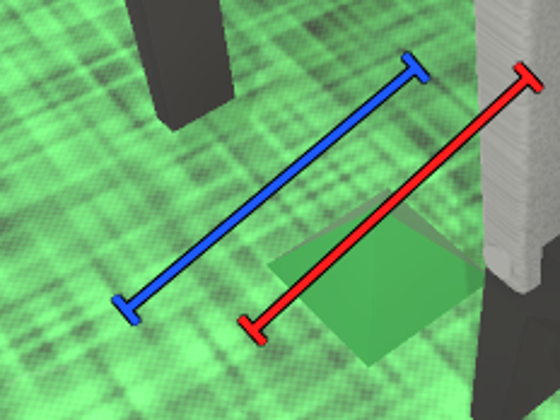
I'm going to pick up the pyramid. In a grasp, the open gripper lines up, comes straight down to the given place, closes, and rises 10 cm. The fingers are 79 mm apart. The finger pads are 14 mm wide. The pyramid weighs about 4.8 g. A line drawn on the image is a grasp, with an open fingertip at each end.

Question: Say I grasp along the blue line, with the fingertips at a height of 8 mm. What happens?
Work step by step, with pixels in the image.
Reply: Open fingertips: (126, 310) and (415, 67)
Way in: clear.
Between the pads: nothing. They close 8 mm to the side of it.
Answer: The fingers miss it, and close on air.
